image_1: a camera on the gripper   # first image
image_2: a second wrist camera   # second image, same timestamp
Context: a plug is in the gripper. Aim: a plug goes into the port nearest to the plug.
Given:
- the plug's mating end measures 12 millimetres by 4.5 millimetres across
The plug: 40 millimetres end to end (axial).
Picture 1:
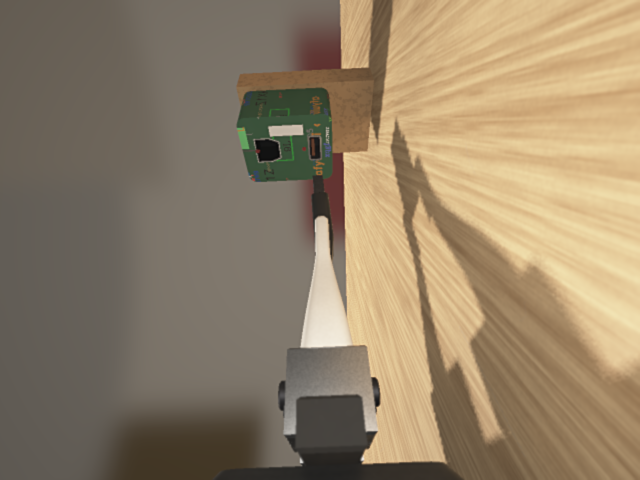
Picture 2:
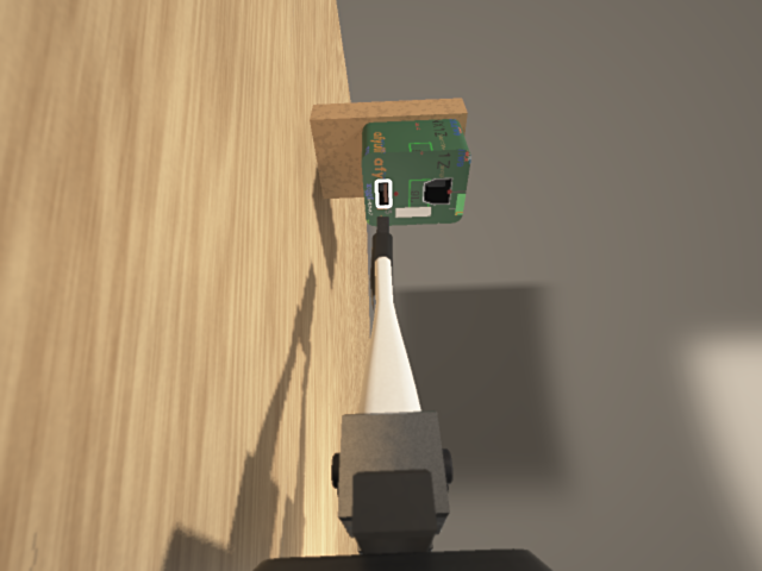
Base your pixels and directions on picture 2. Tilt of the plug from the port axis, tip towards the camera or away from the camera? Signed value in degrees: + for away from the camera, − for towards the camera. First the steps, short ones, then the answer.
If it were straight, the plug would be seen about 40° from end-on
It's seen about 36° from end-on
Its back end leans 40 - 36 = 4° towards the camera, so its tip points away from the camera
Final answer: +4
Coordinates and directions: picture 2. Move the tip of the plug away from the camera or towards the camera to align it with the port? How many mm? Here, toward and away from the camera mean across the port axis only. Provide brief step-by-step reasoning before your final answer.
Picture 2: tip at (383, 229), port at (383, 194)
Picture 1: tip at (318, 184), port at (314, 148)
Let g be the gap along the axis, d the offset away from picture 2's camera, and s the offset to the right in picture 2
s ≈ -0.6 mm
In picture 2 it looks 13.2 mm out along the axis: 0.57 g + 0.82 d = 13.2
In picture 1 it looks 16.0 mm out along the axis: 0.55 g - 0.83 d + 0.01 s = 16.0
Solving: g = 26.1 mm, d = -2.0 mm
Final answer: Away, 2.0 mm
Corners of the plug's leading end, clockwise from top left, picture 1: (312, 175), (322, 174), (323, 194), (313, 194)
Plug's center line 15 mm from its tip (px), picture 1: (320, 209)
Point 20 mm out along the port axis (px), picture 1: (316, 173)
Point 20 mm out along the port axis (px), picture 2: (384, 223)
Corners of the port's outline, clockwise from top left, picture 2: (377, 181), (389, 181), (389, 205), (378, 206)
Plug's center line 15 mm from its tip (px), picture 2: (382, 254)
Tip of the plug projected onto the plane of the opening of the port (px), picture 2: (382, 190)
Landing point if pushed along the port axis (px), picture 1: (316, 151)
